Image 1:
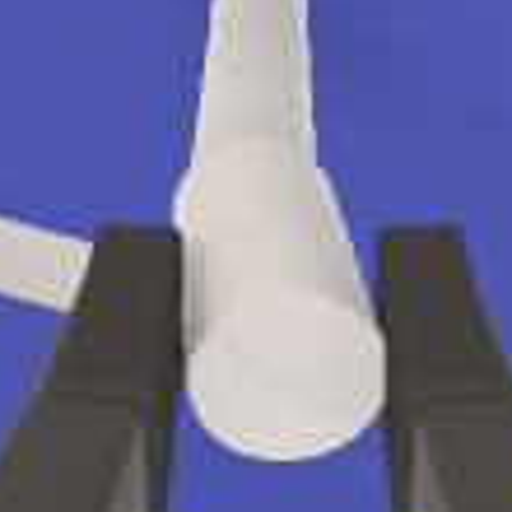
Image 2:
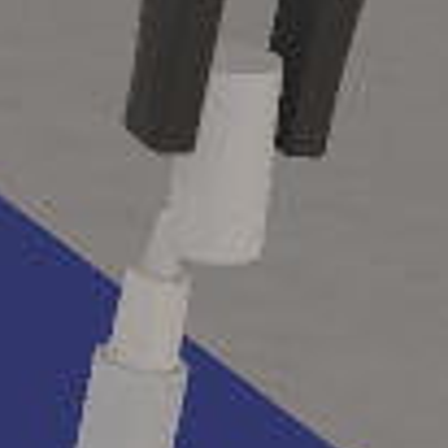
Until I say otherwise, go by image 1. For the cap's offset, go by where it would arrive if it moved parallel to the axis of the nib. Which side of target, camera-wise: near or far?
Near.
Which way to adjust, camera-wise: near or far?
Far.
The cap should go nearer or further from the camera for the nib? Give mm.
Further, 18.4 mm.
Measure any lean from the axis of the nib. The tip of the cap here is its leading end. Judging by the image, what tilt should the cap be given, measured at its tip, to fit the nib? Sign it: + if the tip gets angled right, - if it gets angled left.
6°
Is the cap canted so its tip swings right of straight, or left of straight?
Left
